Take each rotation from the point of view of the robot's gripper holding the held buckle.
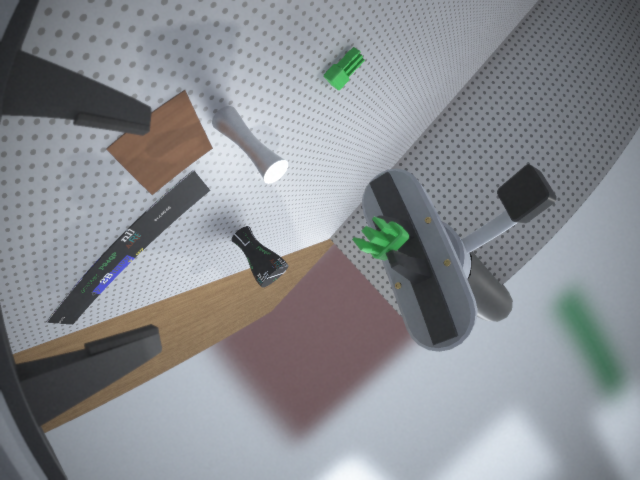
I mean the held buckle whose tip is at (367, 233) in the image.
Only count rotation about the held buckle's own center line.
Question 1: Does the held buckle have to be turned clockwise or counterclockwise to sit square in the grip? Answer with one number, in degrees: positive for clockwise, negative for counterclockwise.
-17.8

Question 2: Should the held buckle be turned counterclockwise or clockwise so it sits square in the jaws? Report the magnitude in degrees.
Counterclockwise, 17.8 deg

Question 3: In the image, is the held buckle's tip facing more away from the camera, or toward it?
Toward
